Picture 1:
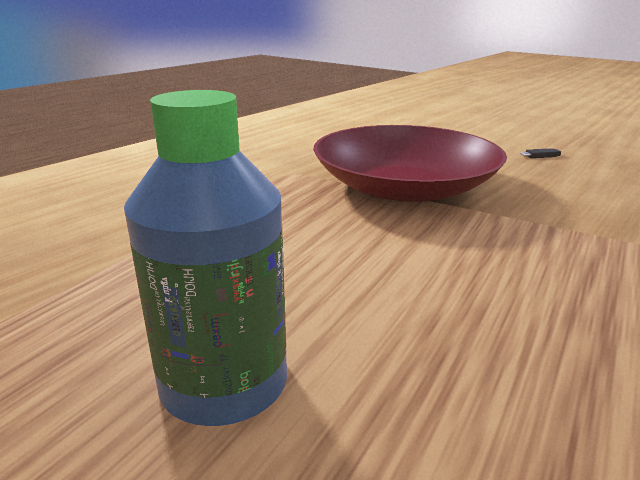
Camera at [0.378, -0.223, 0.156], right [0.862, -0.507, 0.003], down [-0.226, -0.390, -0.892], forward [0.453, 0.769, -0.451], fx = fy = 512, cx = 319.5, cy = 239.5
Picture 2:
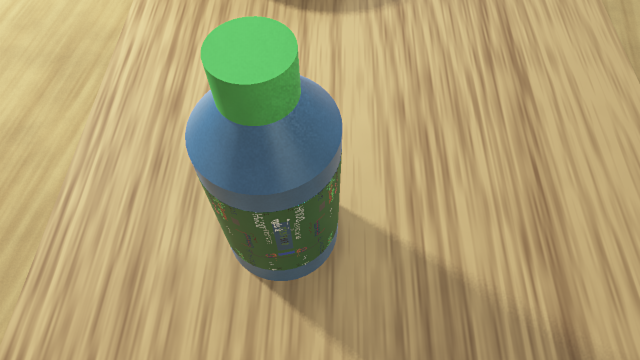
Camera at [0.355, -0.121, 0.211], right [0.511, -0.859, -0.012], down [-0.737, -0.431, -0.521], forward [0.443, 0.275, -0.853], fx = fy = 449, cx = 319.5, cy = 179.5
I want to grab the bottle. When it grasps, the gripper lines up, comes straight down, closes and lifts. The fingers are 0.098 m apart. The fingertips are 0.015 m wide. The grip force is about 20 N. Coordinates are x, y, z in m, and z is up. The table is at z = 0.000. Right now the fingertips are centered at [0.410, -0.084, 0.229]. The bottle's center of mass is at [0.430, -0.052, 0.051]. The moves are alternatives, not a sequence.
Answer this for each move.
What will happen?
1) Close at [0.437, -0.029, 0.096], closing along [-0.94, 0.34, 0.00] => It slips out as the fingers close.
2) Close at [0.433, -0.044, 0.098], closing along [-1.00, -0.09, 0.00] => It's held firmly, and lifts cleanly.
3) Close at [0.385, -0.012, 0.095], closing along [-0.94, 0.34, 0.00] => A finger hits the bottle on the way in.
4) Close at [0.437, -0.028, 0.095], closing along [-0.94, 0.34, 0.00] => It slips out as the fingers close.
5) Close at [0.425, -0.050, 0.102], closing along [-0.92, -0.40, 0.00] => It's held firmly, and lifts cleanly.
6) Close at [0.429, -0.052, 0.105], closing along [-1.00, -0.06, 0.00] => It's held firmly, and lifts cleanly.
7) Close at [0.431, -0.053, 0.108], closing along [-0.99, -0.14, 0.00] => It's held firmly, and lifts cleanly.
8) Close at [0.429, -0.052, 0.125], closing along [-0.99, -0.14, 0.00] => The fingers miss it, and close on air.
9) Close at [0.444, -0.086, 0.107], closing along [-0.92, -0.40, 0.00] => The fingers miss it, and close on air.
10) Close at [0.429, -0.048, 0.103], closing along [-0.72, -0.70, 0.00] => It's held firmly, and lifts cleanly.
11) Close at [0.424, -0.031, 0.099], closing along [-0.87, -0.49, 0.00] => It slips out as the fingers close.
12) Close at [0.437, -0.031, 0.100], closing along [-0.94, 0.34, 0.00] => It slips out as the fingers close.
